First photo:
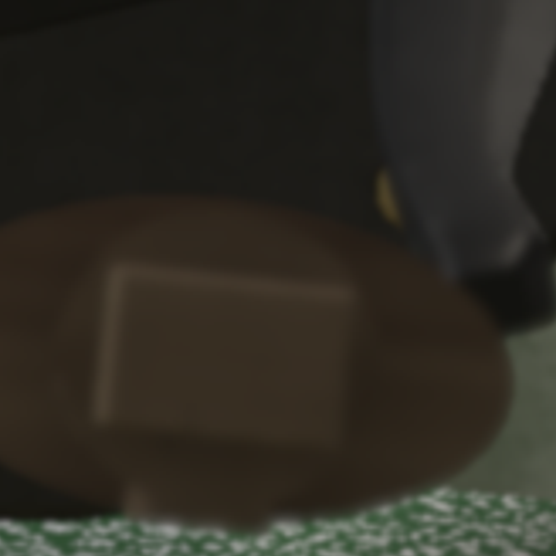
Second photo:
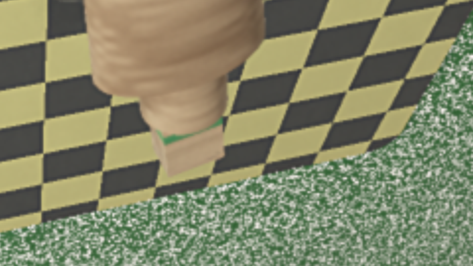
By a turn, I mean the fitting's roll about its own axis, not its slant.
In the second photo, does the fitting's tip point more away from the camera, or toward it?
away
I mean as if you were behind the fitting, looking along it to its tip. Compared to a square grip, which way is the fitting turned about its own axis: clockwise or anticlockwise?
anticlockwise
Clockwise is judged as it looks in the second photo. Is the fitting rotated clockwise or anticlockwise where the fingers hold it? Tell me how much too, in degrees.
anticlockwise, 20°
